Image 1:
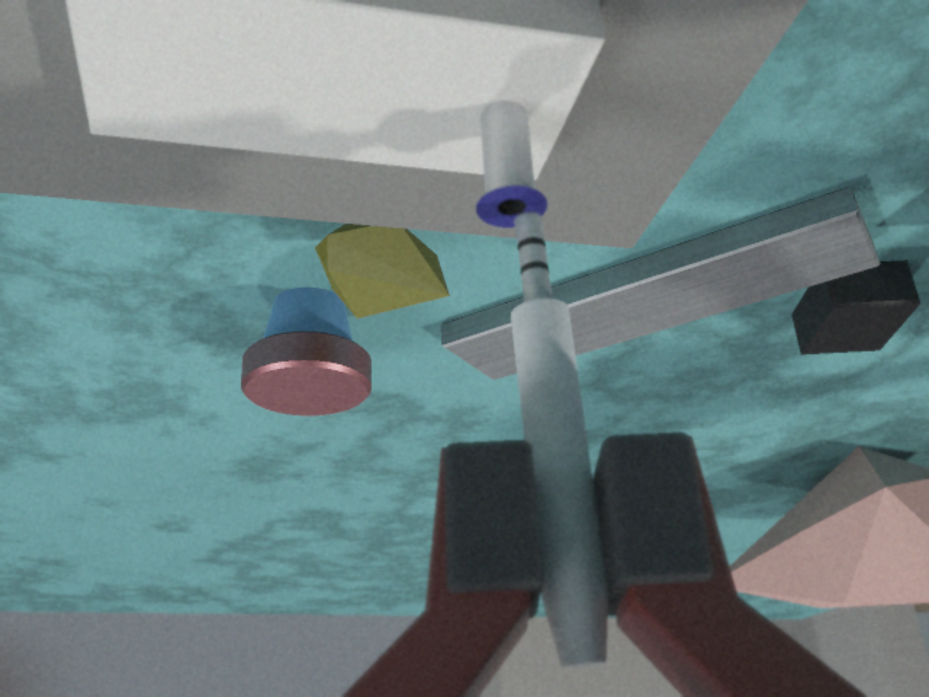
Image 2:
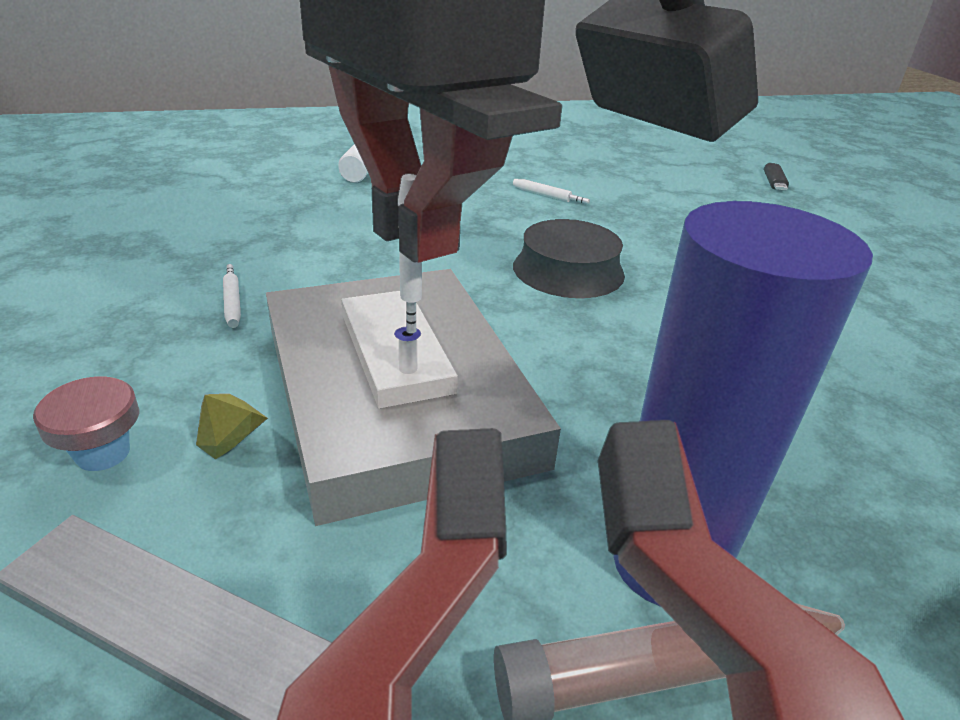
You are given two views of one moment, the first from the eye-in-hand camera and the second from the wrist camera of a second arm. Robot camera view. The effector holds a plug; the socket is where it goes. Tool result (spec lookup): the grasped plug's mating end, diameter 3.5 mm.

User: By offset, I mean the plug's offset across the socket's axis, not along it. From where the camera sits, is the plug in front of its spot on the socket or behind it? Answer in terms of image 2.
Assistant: in front
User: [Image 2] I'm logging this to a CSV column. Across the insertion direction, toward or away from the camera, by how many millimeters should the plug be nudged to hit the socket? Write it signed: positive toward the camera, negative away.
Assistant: -1.5
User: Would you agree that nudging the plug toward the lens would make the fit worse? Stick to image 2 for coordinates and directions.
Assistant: Yes
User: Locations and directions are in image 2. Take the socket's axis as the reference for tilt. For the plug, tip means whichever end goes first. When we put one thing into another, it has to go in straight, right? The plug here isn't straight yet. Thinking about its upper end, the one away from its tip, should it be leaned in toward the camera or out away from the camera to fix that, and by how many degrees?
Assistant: Out away from the camera, 2 degrees.
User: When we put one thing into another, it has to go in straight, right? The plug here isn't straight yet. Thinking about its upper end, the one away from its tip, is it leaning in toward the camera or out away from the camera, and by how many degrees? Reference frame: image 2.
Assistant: In toward the camera, 2 degrees.
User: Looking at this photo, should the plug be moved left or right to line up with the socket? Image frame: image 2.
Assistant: It should be moved left.
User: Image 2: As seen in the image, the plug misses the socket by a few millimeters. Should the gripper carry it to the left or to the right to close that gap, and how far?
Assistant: To the left, 1.3 mm
